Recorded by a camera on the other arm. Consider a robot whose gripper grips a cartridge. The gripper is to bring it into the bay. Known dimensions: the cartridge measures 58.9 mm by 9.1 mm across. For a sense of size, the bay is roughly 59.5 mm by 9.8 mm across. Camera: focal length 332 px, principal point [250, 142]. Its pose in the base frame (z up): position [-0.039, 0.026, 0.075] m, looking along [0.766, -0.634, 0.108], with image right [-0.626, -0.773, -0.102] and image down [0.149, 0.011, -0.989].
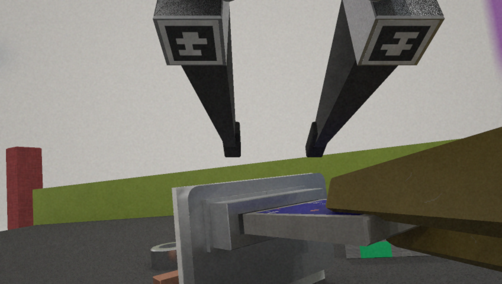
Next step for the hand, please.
It's lined up and straight, so push it straight in.
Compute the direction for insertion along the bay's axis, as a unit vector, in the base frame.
[1.00, 0.00, 0.00]
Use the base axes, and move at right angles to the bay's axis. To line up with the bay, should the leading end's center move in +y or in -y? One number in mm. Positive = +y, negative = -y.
0
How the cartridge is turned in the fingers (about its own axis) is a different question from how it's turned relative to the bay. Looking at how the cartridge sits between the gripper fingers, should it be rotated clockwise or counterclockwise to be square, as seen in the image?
Clockwise
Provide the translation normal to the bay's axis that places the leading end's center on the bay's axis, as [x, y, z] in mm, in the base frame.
[0.0, -0.1, -0.3]
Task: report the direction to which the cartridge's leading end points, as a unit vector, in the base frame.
[1.00, 0.00, 0.00]
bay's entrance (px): [283, 215]
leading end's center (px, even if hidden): [286, 214]
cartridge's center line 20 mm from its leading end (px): [315, 215]
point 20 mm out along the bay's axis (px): [312, 215]
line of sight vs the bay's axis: 44°
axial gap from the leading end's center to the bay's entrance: 2 mm
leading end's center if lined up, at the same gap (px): [286, 215]
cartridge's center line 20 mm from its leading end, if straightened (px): [315, 215]
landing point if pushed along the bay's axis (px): [283, 214]
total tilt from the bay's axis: 0°
